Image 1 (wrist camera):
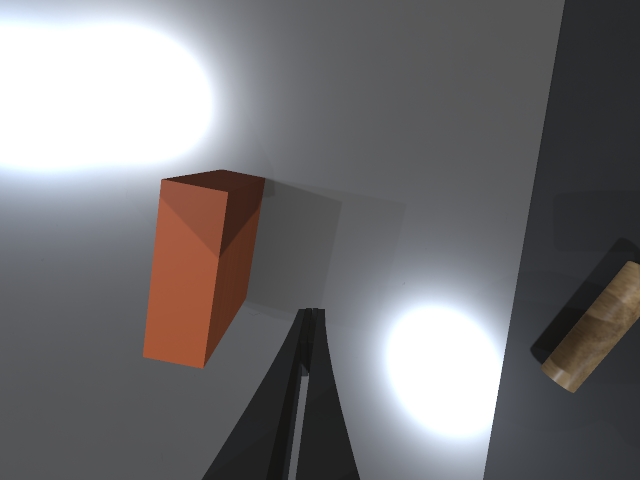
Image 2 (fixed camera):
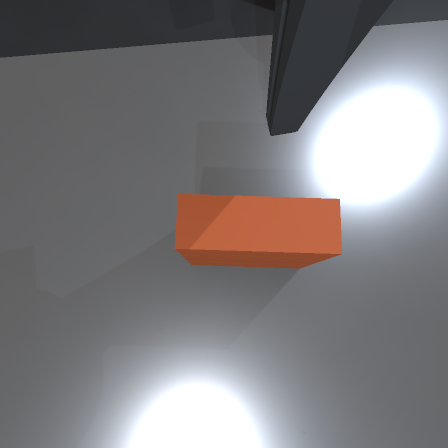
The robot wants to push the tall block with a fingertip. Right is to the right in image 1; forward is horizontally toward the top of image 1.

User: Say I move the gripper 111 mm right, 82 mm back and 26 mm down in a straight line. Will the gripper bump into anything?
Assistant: No.
